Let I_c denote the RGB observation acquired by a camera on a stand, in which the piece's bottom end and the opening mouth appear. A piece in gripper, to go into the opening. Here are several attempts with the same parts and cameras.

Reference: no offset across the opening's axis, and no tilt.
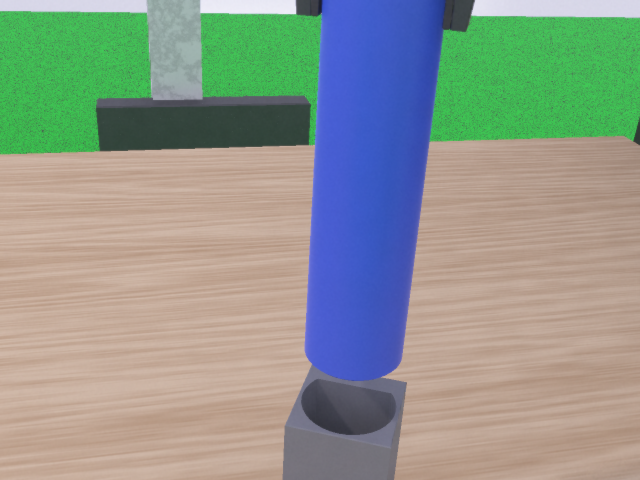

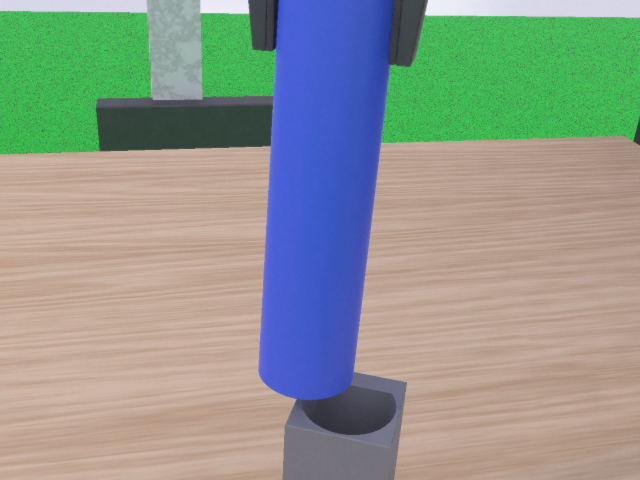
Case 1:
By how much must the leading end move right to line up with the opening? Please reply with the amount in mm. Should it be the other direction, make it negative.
+17.2

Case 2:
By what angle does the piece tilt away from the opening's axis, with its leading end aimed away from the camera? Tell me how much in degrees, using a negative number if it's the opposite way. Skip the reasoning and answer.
-3

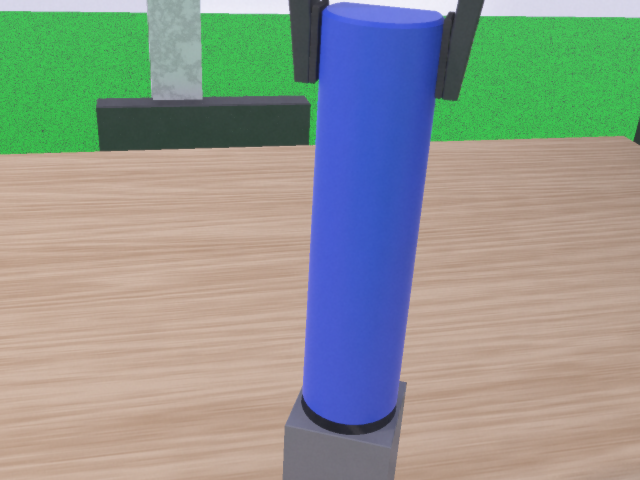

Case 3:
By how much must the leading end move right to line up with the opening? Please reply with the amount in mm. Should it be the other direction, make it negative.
-0.1

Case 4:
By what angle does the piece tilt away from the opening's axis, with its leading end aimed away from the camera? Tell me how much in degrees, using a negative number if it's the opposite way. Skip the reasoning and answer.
0

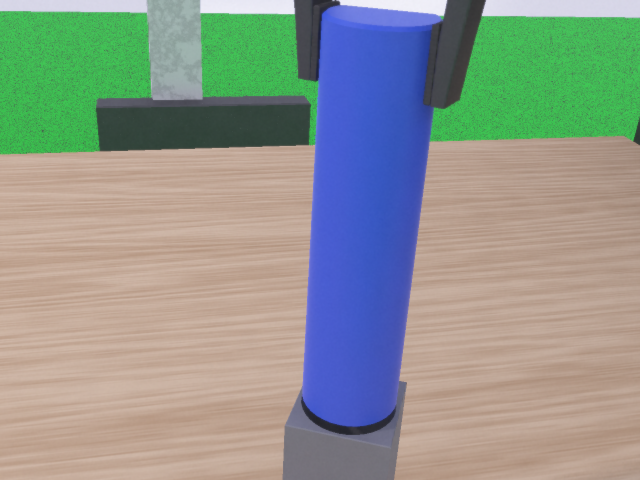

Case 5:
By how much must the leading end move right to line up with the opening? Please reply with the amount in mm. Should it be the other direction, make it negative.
0.0

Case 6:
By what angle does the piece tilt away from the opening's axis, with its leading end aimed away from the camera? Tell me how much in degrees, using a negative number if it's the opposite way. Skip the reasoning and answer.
0

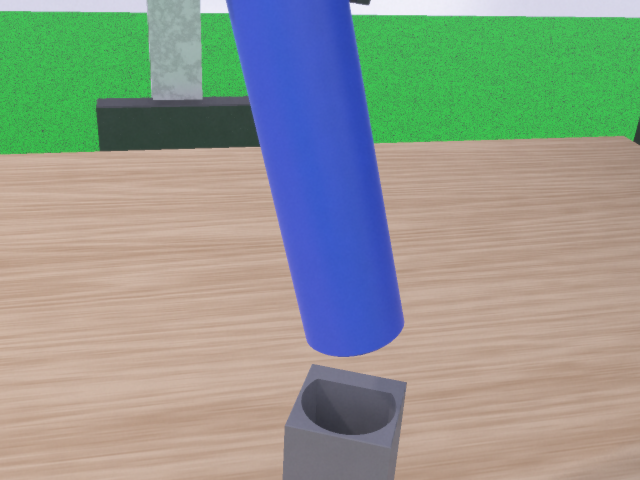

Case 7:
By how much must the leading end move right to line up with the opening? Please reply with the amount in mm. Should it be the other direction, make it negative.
-0.1

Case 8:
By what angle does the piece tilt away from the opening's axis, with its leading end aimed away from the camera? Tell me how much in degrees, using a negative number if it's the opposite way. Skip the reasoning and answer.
-2

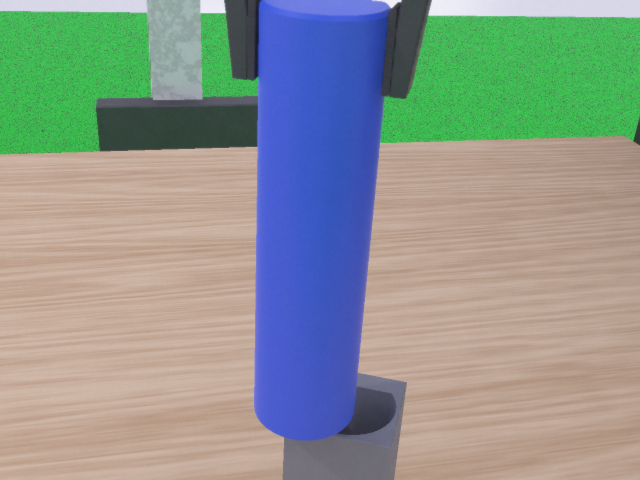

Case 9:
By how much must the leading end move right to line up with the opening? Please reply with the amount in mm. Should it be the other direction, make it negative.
+16.4

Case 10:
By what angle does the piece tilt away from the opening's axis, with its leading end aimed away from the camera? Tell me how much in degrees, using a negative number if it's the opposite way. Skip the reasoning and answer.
+1

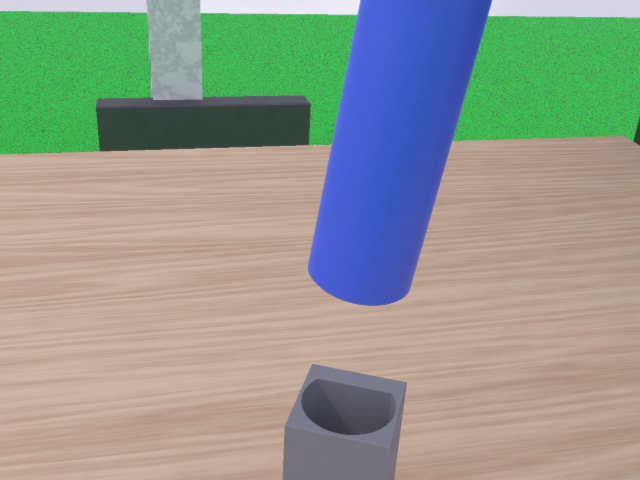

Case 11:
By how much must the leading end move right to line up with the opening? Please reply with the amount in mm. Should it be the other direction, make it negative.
+0.4

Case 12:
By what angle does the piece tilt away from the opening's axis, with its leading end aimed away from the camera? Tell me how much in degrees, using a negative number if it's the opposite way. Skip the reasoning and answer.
+2

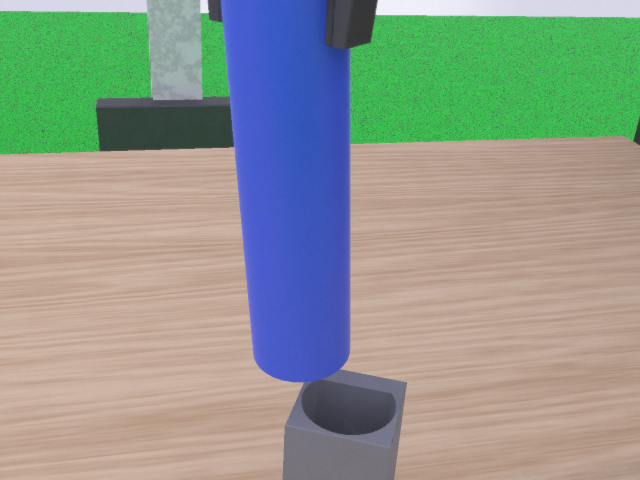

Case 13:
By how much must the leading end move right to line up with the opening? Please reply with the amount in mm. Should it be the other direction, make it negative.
+19.0

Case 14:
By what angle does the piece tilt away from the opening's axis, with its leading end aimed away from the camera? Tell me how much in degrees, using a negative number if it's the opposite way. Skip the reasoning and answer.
+5
